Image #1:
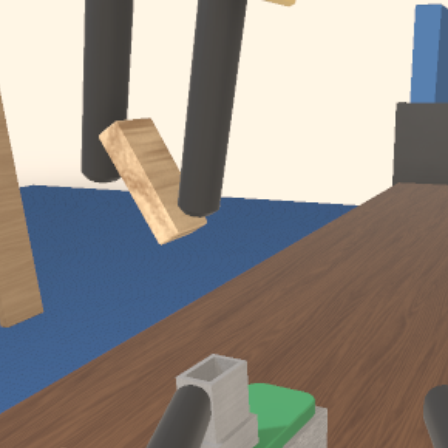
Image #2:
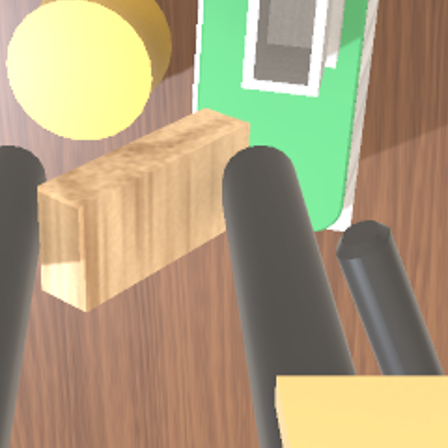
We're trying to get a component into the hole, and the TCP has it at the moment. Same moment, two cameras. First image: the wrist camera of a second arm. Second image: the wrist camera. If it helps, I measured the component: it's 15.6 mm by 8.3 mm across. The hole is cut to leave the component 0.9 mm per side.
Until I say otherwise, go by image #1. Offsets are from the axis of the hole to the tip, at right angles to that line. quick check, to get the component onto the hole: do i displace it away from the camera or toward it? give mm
away from the camera, 1.6 mm
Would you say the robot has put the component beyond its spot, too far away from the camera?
No
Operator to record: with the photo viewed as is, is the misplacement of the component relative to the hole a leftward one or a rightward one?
Leftward
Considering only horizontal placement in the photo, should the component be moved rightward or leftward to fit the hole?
It should be moved rightward.
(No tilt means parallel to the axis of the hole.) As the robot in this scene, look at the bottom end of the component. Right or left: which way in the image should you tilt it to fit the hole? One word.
left
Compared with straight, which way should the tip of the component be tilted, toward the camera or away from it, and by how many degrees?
Away from the camera, 17°
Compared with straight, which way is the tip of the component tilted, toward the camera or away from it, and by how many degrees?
Toward the camera, 17°
